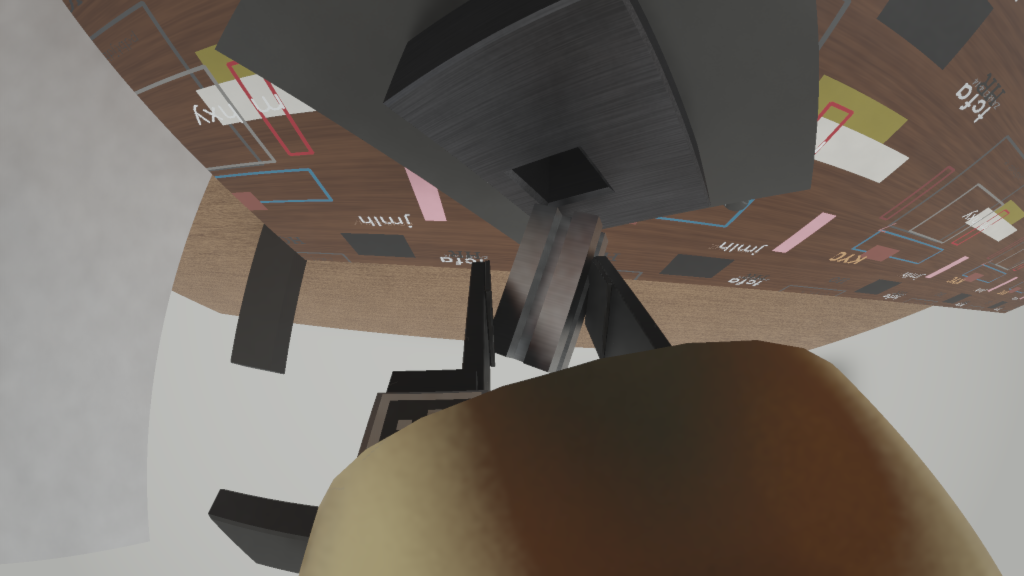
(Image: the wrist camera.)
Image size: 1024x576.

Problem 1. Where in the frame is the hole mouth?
(561, 181)
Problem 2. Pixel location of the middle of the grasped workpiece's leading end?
(573, 222)
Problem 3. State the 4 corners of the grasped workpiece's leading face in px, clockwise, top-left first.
(534, 203), (598, 215), (608, 241), (552, 228)
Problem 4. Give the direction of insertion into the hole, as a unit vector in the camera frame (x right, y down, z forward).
[0.06, -0.95, 0.32]
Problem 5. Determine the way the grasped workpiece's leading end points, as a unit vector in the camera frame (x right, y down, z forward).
[0.33, -0.94, 0.12]
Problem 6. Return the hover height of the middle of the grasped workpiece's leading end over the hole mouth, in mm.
6.1 mm
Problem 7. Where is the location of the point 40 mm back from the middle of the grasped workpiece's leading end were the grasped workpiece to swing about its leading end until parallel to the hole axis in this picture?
(571, 351)
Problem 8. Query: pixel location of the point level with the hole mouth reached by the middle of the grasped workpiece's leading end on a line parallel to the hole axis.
(573, 206)
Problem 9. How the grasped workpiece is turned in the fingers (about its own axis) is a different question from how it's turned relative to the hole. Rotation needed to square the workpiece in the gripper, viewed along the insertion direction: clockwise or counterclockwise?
Clockwise
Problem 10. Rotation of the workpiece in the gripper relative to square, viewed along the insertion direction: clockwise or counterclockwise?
Counterclockwise
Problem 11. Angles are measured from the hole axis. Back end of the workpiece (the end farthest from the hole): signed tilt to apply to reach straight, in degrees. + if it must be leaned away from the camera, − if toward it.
-9°
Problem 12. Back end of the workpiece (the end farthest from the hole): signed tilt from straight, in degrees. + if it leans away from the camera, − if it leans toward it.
9°
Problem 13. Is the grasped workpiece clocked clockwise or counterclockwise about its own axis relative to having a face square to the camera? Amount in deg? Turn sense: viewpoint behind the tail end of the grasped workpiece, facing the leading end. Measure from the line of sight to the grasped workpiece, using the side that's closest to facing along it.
counterclockwise, 19 degrees
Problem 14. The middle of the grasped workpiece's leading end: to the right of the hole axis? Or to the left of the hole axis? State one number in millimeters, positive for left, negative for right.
-3.5
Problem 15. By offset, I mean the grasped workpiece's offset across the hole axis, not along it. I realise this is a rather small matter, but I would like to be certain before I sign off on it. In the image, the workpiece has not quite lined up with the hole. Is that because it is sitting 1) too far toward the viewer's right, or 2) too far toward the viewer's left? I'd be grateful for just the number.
1
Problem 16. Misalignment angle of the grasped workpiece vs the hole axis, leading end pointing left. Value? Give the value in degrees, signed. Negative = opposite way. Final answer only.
-17
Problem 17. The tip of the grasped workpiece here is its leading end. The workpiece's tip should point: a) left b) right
a
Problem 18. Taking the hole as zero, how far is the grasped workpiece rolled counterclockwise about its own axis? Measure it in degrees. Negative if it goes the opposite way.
-15
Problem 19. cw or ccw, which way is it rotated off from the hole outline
cw
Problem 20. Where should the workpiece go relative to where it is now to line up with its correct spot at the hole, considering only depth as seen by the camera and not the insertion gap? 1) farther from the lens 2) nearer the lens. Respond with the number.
2
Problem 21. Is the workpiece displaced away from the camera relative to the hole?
Yes
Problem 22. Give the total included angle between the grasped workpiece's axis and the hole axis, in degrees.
19 degrees
